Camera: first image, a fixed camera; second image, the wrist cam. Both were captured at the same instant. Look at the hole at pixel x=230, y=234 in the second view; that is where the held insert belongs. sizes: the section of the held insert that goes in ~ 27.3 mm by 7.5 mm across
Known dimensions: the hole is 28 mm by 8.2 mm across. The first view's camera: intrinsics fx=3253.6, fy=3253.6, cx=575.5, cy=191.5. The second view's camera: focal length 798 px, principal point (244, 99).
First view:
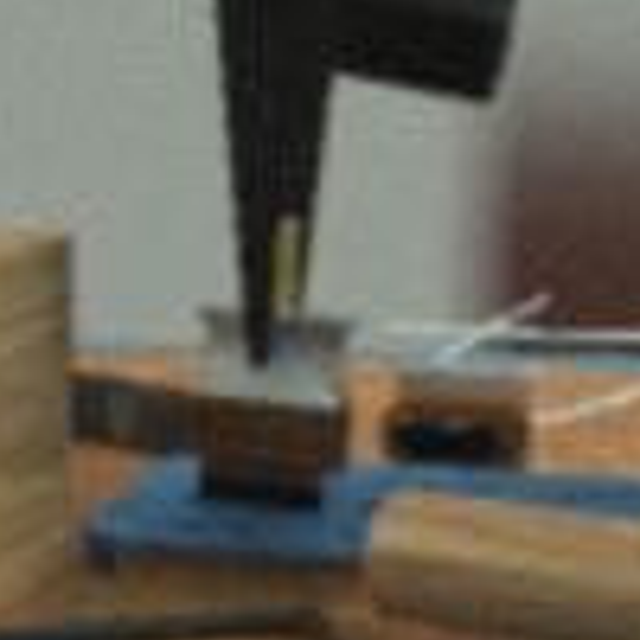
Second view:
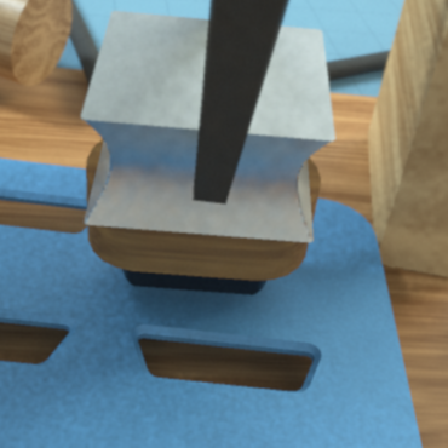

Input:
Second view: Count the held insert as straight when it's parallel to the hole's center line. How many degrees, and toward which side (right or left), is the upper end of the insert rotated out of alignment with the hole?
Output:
3° to the left
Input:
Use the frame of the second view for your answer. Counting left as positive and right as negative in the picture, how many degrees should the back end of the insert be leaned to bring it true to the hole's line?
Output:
-3°
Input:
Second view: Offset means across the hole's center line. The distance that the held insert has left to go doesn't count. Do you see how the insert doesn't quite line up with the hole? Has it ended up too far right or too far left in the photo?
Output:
It's ended up too far left.
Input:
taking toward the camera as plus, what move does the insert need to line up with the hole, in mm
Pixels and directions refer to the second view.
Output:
-14.5 mm
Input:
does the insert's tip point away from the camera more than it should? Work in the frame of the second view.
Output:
yes
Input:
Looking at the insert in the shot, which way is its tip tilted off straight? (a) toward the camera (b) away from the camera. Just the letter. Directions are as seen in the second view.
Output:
b
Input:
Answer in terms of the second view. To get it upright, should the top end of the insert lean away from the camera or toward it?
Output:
away
